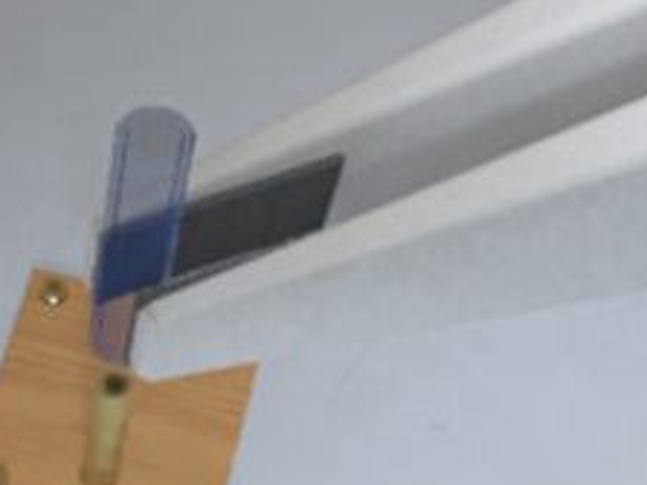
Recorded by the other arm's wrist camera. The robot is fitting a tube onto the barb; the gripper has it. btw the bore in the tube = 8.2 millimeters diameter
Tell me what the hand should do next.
It's lined up and straight, so push it straight on.

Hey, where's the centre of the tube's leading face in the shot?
(121, 340)

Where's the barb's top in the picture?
(114, 383)

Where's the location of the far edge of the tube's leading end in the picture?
(125, 313)

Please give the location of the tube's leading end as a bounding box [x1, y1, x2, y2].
[88, 313, 155, 367]

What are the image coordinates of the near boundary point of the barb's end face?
(112, 397)

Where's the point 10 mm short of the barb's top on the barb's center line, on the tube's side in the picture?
(120, 348)

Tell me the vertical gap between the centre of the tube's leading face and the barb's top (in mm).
12.1

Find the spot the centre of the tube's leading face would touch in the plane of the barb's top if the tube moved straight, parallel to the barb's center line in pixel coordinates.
(114, 383)

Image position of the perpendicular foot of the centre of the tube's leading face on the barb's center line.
(121, 340)
